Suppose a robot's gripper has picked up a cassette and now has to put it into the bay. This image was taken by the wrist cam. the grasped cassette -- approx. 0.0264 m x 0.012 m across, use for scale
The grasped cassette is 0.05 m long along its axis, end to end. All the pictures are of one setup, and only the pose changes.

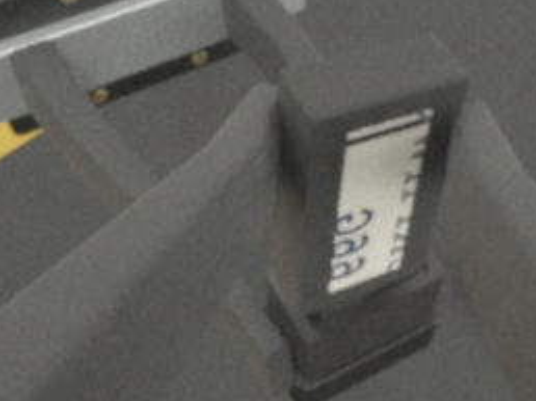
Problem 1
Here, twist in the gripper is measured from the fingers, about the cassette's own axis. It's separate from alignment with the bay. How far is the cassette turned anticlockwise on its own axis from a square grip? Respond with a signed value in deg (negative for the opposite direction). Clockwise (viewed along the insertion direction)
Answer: 31
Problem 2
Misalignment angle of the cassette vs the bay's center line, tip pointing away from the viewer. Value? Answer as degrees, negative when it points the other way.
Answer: -7
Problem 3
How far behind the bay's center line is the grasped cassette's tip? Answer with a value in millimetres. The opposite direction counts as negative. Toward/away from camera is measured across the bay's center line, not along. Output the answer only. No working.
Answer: -5
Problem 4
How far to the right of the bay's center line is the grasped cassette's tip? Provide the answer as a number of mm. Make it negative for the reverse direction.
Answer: -2
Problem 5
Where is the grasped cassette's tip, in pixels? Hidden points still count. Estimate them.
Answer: (347, 271)

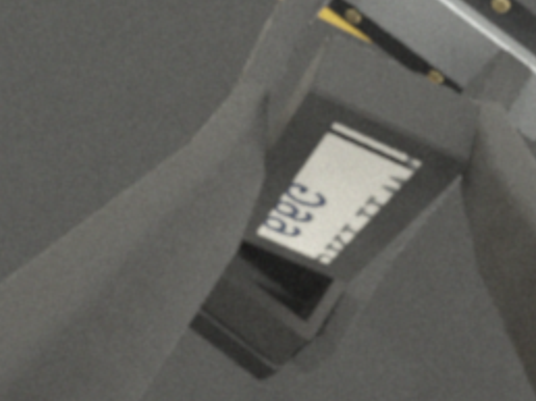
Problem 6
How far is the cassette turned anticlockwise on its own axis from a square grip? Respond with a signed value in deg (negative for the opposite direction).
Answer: -11
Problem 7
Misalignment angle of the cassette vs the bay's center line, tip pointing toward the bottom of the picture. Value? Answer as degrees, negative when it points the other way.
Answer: 3
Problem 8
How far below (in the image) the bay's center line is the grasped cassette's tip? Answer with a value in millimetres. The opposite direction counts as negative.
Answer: -2
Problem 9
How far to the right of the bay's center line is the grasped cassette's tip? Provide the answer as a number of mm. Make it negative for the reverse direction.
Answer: 1
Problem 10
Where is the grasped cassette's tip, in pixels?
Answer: (293, 232)

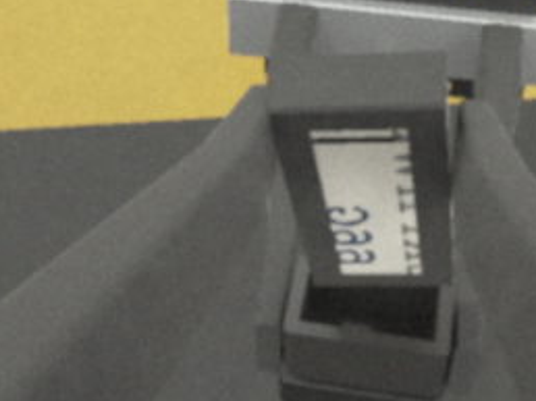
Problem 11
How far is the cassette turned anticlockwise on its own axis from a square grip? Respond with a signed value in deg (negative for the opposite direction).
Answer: 0
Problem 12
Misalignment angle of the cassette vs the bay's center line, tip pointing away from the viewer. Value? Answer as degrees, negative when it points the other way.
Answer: 1
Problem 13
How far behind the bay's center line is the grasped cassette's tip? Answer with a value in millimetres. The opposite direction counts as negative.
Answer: 4
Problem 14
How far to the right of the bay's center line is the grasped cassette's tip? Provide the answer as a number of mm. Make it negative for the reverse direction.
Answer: 2
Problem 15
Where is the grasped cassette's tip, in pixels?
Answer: (385, 260)

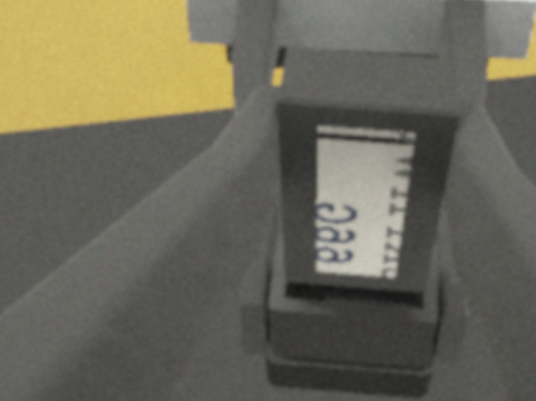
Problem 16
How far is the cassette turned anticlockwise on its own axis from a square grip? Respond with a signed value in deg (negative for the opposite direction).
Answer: 0
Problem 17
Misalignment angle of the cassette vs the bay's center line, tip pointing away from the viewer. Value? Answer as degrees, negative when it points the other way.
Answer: 0
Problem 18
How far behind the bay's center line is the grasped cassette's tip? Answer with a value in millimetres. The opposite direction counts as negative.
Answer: 0
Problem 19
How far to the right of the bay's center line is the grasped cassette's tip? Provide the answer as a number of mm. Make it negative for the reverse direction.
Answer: 0
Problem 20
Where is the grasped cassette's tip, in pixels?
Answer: (356, 261)

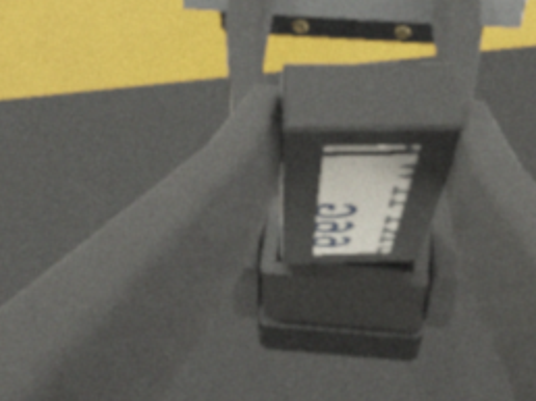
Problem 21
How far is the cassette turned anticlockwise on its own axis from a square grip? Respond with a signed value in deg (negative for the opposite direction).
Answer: 8
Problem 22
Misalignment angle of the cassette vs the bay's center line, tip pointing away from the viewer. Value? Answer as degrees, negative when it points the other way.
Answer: 8
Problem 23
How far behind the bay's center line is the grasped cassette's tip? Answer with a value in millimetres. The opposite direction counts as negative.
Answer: 0
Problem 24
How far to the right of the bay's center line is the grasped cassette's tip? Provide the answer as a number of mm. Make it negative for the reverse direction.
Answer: 0
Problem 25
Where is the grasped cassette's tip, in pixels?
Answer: (347, 234)

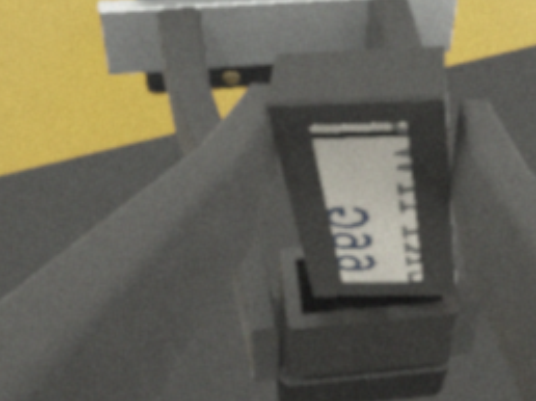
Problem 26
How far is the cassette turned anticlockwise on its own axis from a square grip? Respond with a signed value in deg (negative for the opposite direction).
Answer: 0
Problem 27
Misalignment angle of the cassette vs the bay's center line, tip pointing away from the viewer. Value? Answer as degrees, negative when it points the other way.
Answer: 0
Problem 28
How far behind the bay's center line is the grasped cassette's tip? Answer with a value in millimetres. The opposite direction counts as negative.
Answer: 1
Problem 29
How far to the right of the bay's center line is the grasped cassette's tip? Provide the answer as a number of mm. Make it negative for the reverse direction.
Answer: 3
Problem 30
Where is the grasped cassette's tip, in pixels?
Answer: (385, 270)

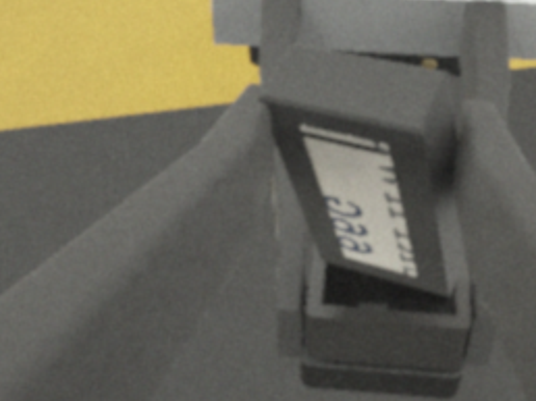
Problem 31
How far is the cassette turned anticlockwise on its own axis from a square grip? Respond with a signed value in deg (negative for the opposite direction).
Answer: -18
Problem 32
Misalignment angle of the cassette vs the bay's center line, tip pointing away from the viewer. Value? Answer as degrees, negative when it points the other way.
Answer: 4
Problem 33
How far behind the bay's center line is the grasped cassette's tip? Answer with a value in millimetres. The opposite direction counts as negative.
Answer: 0
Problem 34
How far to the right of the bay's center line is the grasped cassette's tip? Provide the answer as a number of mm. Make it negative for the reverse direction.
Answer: 0
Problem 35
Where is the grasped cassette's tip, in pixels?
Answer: (394, 252)

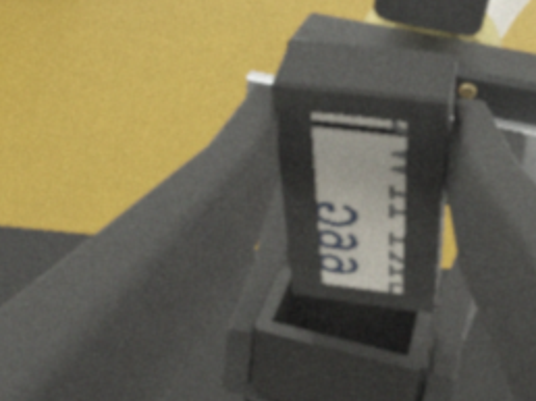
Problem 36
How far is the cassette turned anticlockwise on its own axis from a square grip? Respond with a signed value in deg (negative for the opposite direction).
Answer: -7
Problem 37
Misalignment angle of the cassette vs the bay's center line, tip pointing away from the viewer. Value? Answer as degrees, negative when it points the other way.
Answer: 8
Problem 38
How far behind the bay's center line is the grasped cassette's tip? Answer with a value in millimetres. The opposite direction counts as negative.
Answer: -1
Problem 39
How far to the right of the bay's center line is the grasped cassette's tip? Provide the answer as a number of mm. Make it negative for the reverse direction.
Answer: 3
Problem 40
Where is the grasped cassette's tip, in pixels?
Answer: (368, 280)
